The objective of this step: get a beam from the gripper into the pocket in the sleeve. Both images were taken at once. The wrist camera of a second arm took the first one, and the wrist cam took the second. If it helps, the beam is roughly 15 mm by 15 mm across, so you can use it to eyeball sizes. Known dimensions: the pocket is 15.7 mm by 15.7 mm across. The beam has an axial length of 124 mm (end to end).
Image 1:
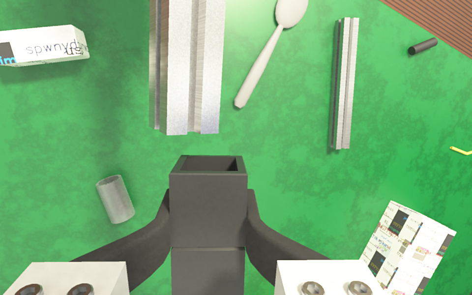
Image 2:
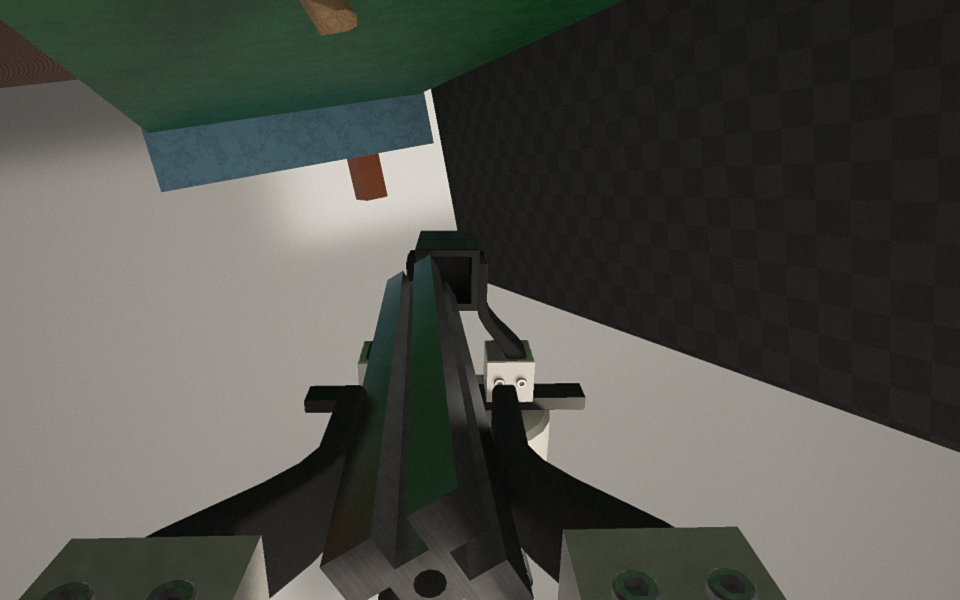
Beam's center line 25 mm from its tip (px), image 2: (422, 309)
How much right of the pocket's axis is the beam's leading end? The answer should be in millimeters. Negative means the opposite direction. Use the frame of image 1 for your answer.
-7.9
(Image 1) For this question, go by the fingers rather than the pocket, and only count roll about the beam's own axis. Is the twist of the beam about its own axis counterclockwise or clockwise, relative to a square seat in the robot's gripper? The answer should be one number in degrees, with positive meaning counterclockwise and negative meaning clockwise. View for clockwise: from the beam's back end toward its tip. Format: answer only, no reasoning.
31
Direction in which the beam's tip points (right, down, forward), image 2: [-0.11, -0.24, 0.97]
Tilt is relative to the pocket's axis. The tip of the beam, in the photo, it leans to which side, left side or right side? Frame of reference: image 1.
left
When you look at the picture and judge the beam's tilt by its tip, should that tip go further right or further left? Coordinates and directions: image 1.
The tip should go further right.
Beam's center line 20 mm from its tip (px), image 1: (184, 57)
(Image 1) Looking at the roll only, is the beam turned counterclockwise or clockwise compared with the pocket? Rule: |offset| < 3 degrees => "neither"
Counterclockwise
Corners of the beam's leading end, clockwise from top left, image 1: (148, 126), (195, 125), (218, 133), (166, 135)
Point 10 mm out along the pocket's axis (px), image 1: (210, 129)
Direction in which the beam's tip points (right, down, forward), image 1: [-0.07, 0.98, 0.20]
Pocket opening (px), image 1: (210, 163)
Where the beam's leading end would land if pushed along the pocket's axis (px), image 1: (183, 162)
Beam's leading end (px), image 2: (421, 287)
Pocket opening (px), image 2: (447, 280)
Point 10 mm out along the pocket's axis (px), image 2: (447, 287)
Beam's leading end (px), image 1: (182, 129)
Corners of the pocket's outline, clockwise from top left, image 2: (422, 256), (471, 256), (471, 303), (423, 304)
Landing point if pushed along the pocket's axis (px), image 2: (422, 280)
